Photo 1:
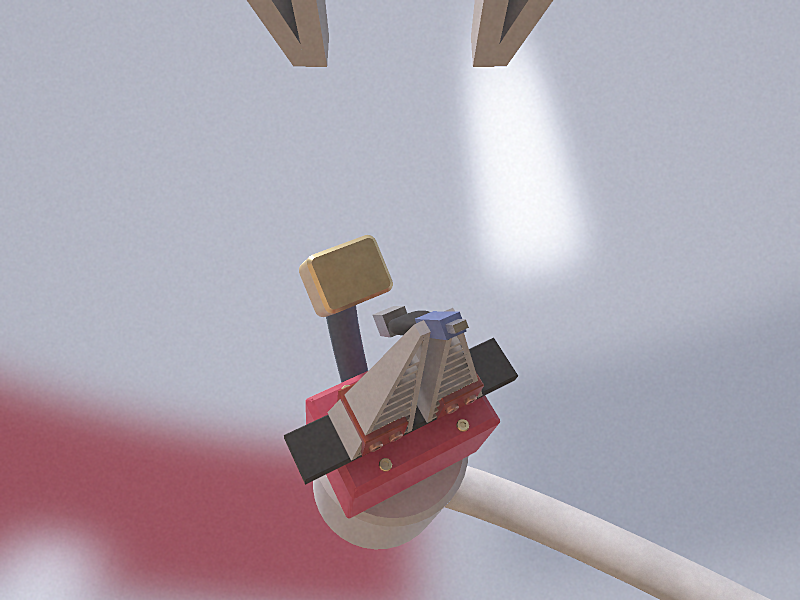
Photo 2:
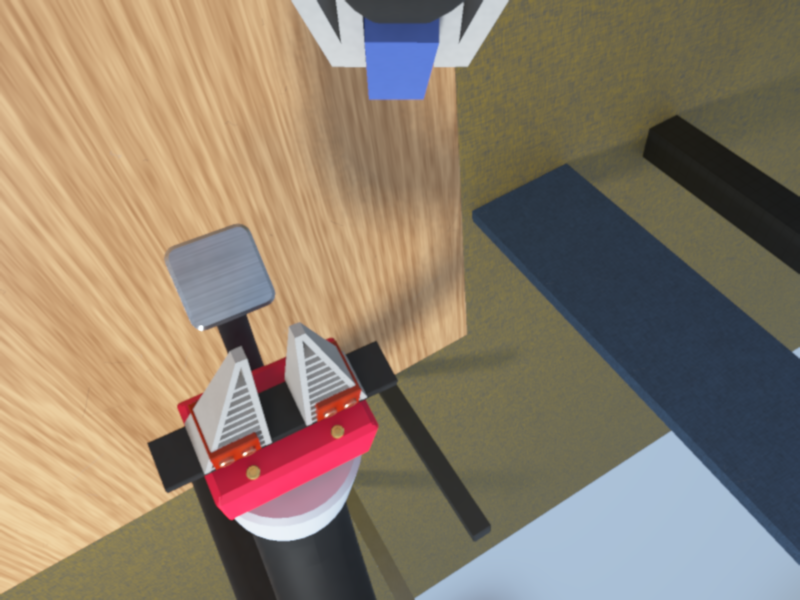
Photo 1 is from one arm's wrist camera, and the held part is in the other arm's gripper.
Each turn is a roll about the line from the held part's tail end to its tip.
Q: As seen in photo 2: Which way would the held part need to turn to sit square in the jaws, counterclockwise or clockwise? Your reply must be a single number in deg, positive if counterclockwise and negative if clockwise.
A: 0

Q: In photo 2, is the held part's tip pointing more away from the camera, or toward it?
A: Away

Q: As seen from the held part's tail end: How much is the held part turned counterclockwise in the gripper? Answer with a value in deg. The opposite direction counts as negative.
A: 0
